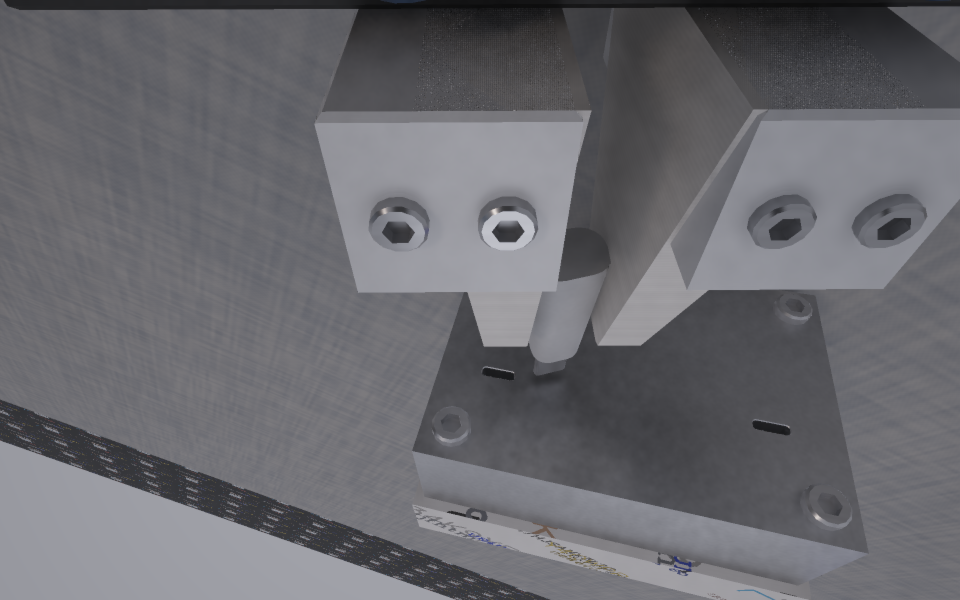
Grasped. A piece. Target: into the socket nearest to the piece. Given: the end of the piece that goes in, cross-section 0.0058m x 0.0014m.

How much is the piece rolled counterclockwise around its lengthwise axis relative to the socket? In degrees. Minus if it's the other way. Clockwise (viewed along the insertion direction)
27
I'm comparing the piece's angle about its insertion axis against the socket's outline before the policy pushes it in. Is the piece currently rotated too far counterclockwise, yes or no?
Yes.
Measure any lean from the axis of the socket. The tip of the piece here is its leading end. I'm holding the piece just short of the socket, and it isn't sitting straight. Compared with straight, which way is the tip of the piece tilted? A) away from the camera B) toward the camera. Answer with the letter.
A
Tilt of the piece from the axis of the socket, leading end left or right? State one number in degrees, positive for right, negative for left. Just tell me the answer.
0
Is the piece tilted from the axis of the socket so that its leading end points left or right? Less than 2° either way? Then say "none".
none
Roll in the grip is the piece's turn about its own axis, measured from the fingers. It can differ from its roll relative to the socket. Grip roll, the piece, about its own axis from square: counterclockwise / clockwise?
counterclockwise
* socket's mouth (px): [498, 373]
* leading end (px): [549, 369]
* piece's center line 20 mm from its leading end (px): [560, 307]
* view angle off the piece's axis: 29°
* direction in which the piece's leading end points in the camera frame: [0.02, 0.58, 0.81]
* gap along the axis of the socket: 2 mm
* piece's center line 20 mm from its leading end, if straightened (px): [561, 301]
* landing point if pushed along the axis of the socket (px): [548, 374]
